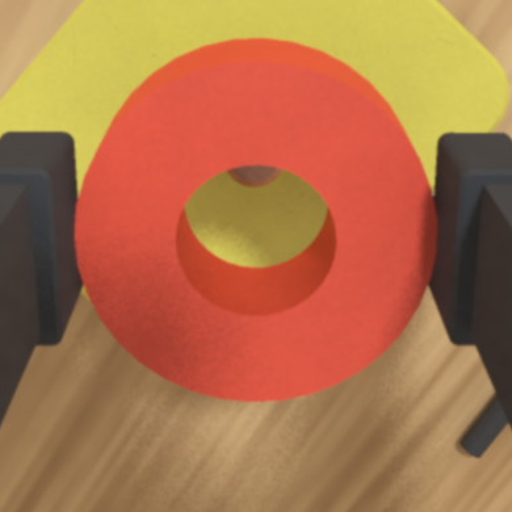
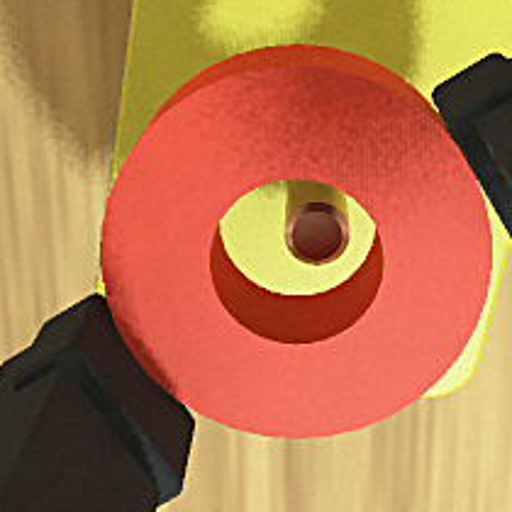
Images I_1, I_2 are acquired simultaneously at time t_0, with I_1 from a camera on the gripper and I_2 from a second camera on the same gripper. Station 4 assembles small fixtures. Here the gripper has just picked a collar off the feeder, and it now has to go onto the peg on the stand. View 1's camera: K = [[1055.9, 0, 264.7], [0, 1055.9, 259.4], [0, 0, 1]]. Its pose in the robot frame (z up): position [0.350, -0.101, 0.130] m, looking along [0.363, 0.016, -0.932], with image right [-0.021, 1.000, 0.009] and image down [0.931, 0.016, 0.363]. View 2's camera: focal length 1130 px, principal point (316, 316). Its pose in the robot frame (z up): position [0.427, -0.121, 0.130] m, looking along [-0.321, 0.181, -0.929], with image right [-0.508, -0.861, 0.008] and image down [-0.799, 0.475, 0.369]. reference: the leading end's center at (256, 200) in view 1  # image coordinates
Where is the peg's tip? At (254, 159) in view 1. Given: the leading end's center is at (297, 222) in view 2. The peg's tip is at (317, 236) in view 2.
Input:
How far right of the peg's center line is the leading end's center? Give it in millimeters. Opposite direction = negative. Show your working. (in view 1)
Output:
Leading end at (256, 200), peg at (254, 159)
Gap along the axis ≈ 5.1 mm
Pushed straight on, it lands at (256, 188)
Its miss has a component of 1.9 px right
Scale that way ≈ 7.34 px/mm
Offset = 1.9 / 7.34 = 0.3 mm
Final answer: 0.3
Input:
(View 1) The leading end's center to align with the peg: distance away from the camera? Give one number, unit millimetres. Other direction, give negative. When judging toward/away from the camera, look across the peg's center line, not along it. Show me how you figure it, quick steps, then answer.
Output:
View 1: leading end at (256, 200), peg at (254, 159)
View 2: leading end at (297, 222), peg at (317, 236)
Let g be the gap along the axis, d the offset away from view 1's camera, and s the offset to the right in view 1
s ≈ 0.3 mm
In view 1 it looks 5.4 mm out along the axis: 0.27 g + 0.96 d = 5.4
In view 2 it looks -1.8 mm out along the axis: 0.3 g - 0.82 d + 0.48 s = -1.8
Solving: g = 5.0 mm, d = 4.2 mm
Final answer: -4.2
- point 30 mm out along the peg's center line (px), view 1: (254, 234)
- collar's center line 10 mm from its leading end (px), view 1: (256, 225)
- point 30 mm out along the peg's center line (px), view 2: (319, 324)
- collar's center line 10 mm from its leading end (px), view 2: (297, 247)
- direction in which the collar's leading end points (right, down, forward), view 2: [-0.01, -0.37, 0.93]
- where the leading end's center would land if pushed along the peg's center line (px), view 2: (298, 210)
